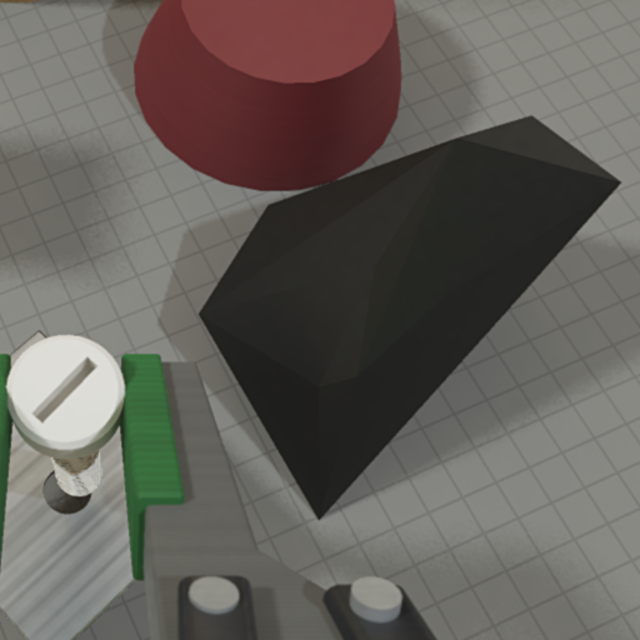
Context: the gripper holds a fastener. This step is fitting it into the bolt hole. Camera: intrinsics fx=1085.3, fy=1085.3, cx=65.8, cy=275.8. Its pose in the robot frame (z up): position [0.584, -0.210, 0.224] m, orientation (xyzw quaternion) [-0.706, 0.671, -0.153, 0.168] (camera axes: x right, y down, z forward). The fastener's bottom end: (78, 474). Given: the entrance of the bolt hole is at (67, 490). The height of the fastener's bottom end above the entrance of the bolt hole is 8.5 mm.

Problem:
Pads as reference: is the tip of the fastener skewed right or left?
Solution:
Right
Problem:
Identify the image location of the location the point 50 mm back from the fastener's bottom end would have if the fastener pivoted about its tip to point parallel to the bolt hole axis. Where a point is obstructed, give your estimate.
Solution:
(79, 368)
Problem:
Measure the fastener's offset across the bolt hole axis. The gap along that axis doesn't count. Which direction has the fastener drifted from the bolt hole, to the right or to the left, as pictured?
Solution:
It has drifted to the right.
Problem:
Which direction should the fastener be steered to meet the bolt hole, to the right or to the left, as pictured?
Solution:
It should be steered to the left.
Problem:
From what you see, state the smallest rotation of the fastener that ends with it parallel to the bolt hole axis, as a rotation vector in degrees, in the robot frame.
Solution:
[2, 4, 0]
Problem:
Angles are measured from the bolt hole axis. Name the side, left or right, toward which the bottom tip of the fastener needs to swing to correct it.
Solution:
left
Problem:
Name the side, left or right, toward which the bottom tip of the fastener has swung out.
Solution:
right
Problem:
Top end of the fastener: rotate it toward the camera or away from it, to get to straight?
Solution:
Away
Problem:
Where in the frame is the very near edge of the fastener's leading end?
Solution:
(79, 496)
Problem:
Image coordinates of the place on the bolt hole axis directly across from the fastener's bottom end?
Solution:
(67, 477)
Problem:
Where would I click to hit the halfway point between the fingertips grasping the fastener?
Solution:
(66, 390)
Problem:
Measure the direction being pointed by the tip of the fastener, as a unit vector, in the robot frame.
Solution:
[0.07, -0.03, -1.00]
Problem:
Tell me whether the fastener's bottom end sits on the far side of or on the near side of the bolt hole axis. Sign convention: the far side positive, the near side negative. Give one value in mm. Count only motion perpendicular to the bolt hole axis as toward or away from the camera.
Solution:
0
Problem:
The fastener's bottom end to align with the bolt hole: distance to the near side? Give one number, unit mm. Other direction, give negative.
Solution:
0
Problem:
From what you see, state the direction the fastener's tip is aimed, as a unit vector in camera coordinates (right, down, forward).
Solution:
[0.04, 0.38, 0.93]
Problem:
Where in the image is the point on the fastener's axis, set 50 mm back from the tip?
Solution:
(65, 394)
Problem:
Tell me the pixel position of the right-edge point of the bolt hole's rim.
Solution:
(92, 489)
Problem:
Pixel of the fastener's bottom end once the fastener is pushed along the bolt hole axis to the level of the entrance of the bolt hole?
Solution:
(78, 487)
